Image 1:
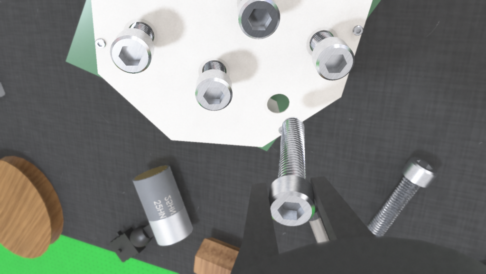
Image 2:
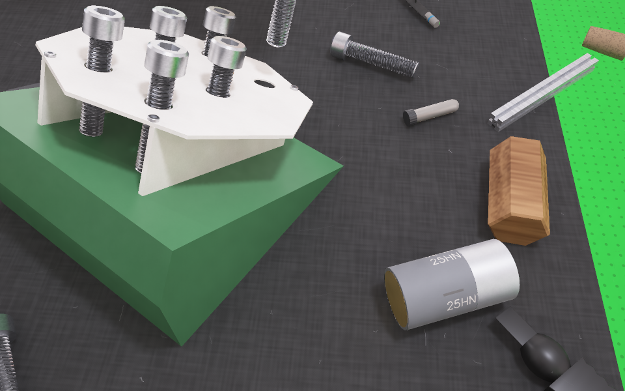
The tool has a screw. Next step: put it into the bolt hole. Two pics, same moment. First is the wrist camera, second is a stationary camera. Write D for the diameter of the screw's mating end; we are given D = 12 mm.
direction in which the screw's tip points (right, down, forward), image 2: [-0.25, 0.74, 0.63]
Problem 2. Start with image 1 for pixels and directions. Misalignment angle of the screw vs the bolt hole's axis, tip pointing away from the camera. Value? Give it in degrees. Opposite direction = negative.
5
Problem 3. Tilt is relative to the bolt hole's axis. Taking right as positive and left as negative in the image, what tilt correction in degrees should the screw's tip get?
-9°
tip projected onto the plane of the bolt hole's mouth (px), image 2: (265, 79)
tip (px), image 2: (275, 42)
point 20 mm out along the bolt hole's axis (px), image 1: (283, 122)
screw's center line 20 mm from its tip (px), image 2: (283, 10)
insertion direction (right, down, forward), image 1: [-0.05, -0.57, 0.82]
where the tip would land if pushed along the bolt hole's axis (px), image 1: (286, 104)
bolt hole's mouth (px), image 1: (278, 104)
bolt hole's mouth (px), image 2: (265, 81)
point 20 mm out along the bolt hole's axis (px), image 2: (273, 50)
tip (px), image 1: (293, 125)
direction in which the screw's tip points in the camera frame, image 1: [0.13, -0.54, 0.83]
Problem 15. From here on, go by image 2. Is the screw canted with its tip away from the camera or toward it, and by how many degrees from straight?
Tip away from the camera, 10°
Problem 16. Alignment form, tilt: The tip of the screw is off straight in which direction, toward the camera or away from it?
The tip is off straight by 10° away from the camera.
